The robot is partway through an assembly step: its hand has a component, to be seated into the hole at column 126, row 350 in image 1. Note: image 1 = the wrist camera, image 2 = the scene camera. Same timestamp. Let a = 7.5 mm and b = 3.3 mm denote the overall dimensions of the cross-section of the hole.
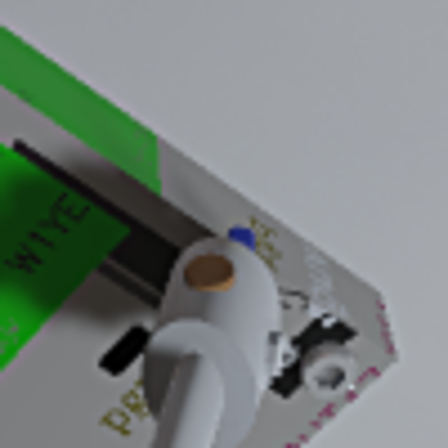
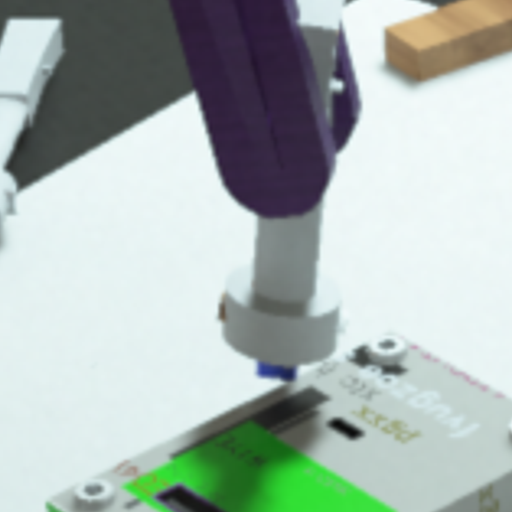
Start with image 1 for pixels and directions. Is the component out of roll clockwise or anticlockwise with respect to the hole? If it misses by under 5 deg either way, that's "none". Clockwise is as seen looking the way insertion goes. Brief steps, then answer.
Across its leading end, its midline runs from (229, 249) to (255, 252)
Matched to the hole, that would run from (232, 243) to (252, 258)
So it's rolled about 42° anticlockwise
Final answer: anticlockwise
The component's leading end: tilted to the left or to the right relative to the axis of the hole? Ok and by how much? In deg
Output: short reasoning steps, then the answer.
Leading end at (242, 251)
20 mm back along its center line: (200, 384)
If it were straight, that would be at (257, 361)
The difference has a component of 57.5 px to the left
At about 10.29 px/mm, that's 57.5 / 10.29 = 5.6 mm
Its back end leans asin(5.6 / 20) = 16° that way, so its leading end points to the right
Final answer: right, 16 deg
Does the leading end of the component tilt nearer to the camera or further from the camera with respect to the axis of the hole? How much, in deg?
nearer, 9 deg
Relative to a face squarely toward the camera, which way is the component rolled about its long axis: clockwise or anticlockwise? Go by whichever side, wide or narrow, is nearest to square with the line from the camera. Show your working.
Across its leading end, its midline runs from (229, 249) to (255, 252)
Square to the camera, that would run from (229, 247) to (255, 254)
So it's rolled about 14° anticlockwise
Final answer: anticlockwise
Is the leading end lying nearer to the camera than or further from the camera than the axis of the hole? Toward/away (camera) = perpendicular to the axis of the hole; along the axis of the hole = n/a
nearer
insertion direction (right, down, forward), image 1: [0.03, -0.65, 0.76]
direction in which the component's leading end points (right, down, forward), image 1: [0.29, -0.75, 0.59]
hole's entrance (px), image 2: (345, 428)
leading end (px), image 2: (276, 374)
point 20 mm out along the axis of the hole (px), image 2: (339, 322)
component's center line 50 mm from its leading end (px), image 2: (294, 163)
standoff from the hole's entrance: 1.7 mm
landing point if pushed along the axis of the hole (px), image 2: (277, 382)
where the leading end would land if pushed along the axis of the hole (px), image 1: (241, 242)
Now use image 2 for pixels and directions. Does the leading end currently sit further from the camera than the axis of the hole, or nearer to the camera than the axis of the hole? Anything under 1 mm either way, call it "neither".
further
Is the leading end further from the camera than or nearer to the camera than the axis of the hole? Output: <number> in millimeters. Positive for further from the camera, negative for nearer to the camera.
15.2
